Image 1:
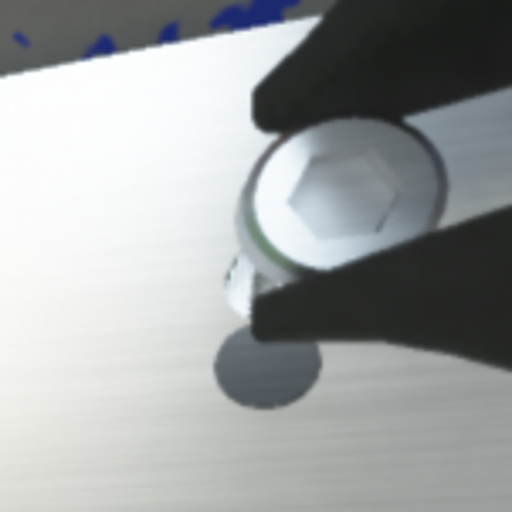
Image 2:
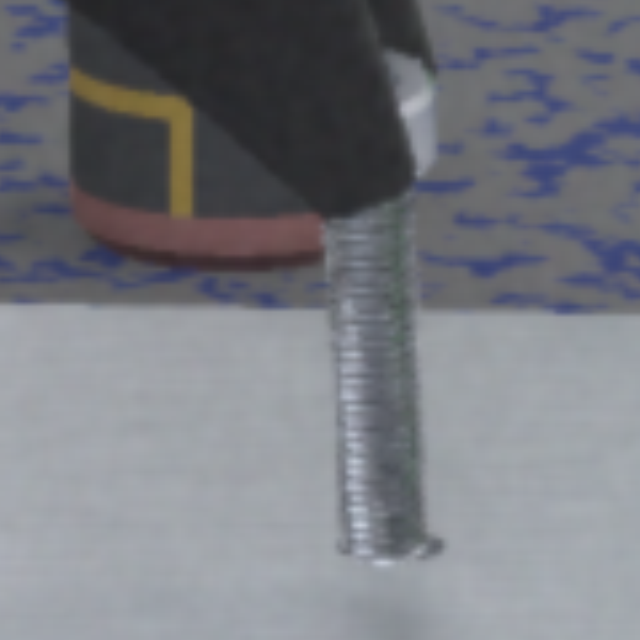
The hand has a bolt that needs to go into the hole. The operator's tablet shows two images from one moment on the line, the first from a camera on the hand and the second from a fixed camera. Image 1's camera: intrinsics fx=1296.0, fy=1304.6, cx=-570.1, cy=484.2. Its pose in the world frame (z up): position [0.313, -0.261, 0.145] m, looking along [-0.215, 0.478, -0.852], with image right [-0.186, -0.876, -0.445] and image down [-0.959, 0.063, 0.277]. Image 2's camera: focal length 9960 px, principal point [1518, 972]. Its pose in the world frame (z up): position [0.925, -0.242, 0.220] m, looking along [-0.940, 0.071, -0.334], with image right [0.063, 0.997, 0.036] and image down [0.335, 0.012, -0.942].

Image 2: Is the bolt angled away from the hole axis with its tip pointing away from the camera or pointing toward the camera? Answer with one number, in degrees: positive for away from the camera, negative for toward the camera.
+16
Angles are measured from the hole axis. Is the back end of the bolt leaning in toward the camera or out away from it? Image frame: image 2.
toward
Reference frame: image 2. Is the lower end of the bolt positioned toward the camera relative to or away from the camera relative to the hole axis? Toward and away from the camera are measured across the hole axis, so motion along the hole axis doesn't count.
Toward
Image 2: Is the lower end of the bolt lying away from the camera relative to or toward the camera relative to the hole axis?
Toward
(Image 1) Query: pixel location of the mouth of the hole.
[266, 365]
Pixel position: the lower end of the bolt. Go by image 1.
[267, 284]
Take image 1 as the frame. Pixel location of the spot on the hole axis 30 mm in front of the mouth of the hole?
[318, 462]
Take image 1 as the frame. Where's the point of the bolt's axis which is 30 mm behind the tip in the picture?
[328, 212]
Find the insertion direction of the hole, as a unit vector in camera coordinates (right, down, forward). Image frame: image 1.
[0.44, -0.28, 0.85]
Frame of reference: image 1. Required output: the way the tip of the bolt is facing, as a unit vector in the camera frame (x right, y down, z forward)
[0.46, 0.00, 0.89]
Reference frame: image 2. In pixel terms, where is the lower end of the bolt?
[384, 543]
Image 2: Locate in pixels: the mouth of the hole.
[390, 545]
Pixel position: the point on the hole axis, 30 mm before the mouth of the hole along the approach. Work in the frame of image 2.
[389, 109]
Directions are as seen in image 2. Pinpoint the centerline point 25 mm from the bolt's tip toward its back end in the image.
[368, 218]
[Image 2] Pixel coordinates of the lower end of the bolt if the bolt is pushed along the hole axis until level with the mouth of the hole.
[384, 576]
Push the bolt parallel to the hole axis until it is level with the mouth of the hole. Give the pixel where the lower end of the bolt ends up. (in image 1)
[264, 279]
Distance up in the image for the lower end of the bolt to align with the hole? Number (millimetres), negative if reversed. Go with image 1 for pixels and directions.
-6.8
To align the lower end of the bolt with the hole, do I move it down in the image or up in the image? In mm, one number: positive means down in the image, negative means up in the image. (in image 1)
+6.8
